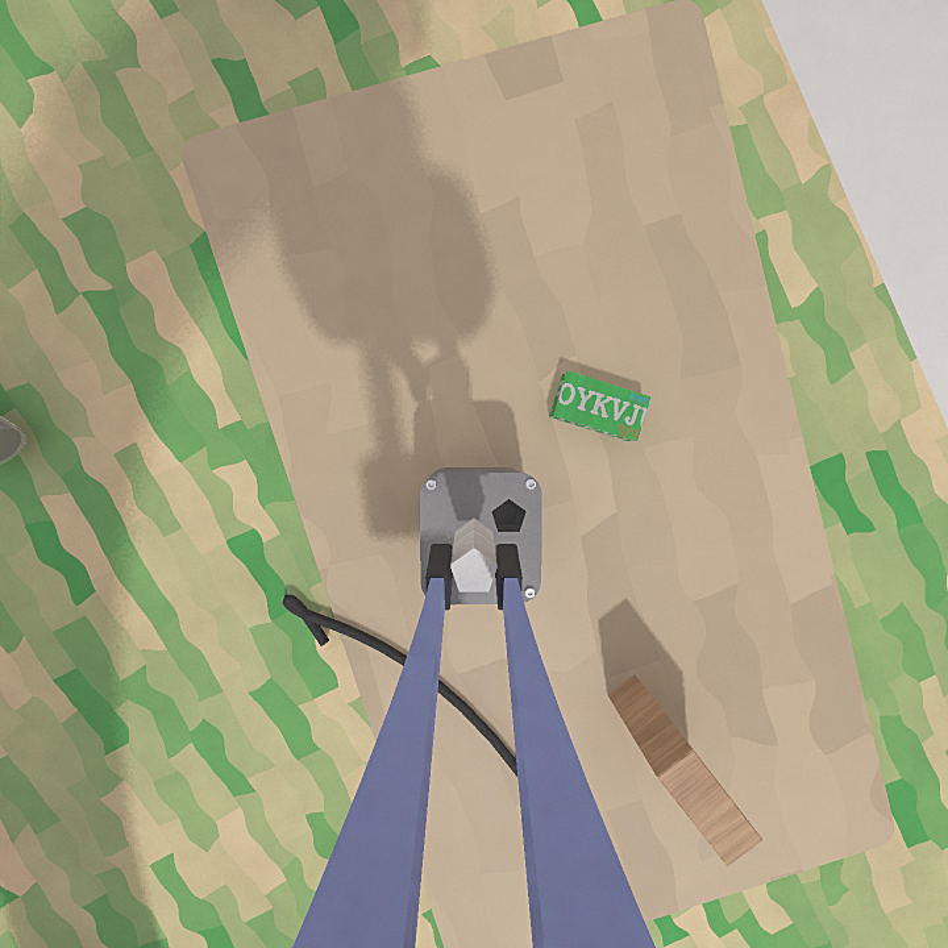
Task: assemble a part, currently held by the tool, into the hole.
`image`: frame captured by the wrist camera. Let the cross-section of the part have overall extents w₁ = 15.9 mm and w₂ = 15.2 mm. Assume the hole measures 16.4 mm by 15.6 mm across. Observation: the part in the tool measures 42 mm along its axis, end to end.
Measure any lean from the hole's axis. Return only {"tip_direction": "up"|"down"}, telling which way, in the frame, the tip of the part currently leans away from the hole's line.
{"tip_direction": "up"}
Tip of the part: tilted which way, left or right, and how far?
2° to the right
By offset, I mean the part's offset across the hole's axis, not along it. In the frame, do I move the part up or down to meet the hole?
up
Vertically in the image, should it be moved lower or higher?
Higher
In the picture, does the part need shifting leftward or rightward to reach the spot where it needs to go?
It needs shifting rightward.
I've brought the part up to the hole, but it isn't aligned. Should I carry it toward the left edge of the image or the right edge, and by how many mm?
The right edge, 17 mm
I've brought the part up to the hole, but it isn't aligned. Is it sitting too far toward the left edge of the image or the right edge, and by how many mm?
The left edge, 17 mm
